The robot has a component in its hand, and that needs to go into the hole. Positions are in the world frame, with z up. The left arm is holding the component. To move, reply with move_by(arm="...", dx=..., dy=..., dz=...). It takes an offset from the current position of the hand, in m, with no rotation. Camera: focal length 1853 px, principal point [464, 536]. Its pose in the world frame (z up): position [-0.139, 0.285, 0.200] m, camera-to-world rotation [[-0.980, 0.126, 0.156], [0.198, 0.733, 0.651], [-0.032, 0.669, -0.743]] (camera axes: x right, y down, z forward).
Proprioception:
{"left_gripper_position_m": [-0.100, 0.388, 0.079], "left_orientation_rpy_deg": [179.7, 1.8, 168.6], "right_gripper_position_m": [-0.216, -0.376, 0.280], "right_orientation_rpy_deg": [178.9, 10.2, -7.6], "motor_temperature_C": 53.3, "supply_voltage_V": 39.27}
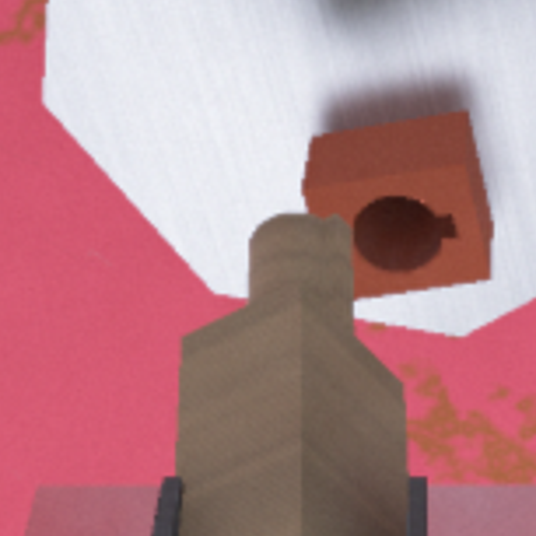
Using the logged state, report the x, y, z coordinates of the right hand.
[-0.216, -0.376, 0.280]

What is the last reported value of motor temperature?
53.3 C

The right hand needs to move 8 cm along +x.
move_by(arm="right", dx=0.080, dy=0.000, dz=0.000)
